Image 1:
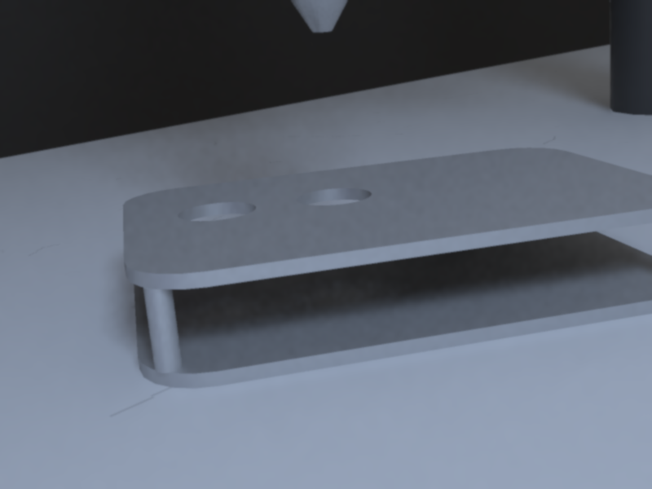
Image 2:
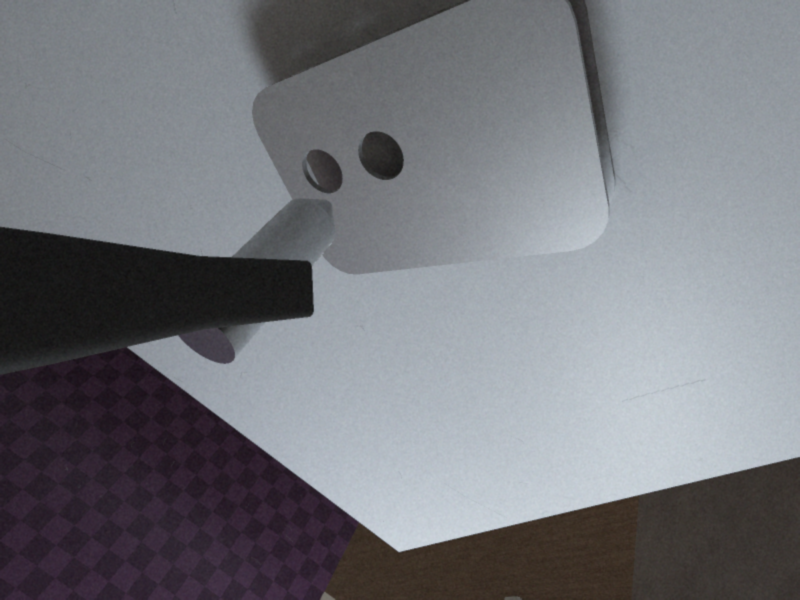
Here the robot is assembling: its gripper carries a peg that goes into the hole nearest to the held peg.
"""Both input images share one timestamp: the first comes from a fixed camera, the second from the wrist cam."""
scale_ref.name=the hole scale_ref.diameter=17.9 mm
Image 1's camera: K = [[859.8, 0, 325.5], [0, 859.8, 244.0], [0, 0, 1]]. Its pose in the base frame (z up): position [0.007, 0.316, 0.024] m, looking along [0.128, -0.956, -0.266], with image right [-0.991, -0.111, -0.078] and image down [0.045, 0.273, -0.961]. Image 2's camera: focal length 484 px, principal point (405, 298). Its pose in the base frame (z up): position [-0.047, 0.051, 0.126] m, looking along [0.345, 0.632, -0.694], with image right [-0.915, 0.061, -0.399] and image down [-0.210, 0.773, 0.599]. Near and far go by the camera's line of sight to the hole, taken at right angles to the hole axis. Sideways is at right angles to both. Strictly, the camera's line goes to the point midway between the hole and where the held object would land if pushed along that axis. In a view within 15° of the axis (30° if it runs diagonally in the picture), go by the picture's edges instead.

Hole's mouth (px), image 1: (333, 196)
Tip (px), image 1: (322, 31)
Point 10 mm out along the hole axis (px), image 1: (330, 154)
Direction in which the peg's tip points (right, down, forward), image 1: [0.06, 0.95, 0.32]
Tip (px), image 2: (326, 205)
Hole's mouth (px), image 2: (380, 156)
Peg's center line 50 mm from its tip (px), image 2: (221, 318)
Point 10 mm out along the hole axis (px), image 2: (367, 168)
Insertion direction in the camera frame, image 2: [0.40, -0.60, 0.69]
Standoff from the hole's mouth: 38 mm
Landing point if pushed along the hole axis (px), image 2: (381, 155)
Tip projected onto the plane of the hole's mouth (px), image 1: (335, 196)
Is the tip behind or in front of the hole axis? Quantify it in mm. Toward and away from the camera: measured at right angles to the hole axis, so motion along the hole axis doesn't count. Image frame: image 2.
0 mm
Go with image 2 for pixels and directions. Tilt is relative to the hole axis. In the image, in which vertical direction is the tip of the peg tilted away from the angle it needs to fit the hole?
Up
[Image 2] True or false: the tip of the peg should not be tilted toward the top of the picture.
True
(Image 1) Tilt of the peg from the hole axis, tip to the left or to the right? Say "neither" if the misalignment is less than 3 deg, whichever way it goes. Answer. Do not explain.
neither
